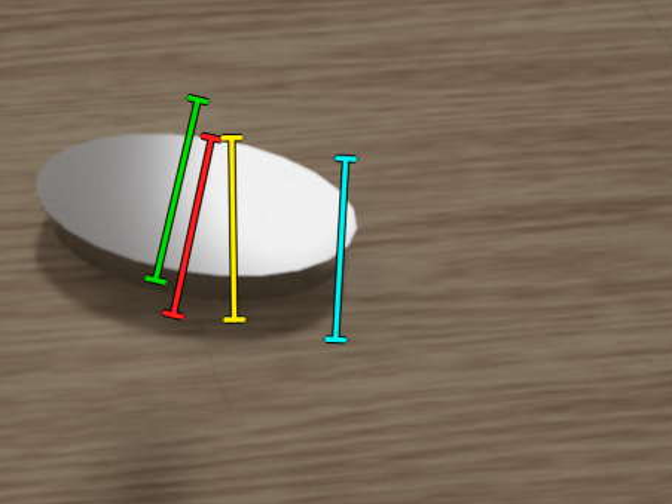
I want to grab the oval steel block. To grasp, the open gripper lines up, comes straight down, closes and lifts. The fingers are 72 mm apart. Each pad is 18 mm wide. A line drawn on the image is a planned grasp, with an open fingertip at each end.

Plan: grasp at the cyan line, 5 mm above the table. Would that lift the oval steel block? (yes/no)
no
